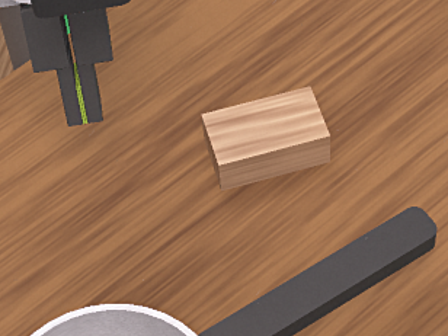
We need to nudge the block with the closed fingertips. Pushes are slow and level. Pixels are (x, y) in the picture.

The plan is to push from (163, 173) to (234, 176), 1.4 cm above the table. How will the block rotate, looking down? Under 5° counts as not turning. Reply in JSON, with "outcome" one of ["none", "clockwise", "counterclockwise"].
{"outcome": "counterclockwise"}
